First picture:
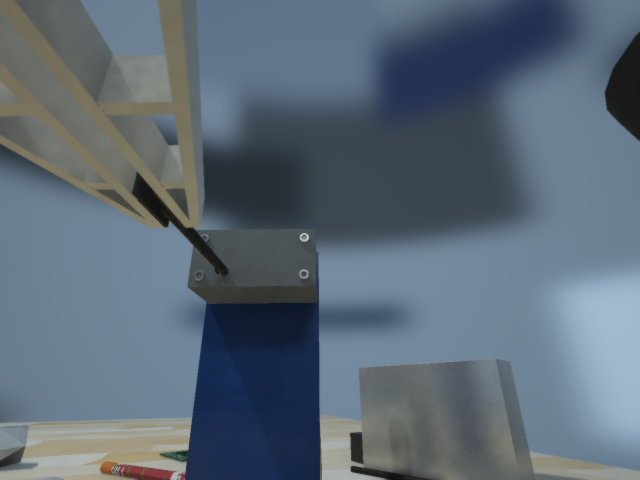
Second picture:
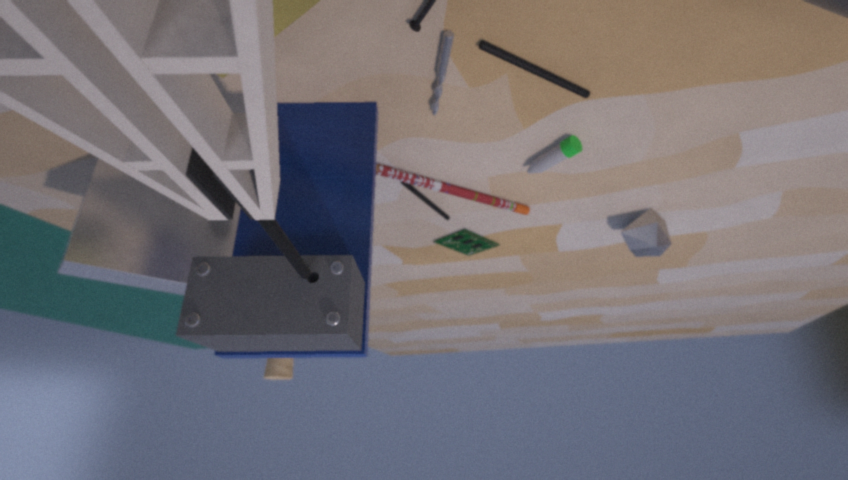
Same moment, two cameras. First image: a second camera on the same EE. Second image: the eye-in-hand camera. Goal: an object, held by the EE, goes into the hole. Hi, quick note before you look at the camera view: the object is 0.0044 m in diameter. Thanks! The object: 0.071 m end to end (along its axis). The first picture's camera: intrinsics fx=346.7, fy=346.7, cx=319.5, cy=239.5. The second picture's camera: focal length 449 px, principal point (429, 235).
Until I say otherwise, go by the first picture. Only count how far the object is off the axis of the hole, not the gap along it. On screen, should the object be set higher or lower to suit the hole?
higher
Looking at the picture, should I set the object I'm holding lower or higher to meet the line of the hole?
higher
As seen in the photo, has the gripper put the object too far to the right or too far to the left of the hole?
It has put it too far to the right.
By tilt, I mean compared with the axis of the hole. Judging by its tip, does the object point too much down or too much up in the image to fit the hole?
up
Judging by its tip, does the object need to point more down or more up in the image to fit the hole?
down
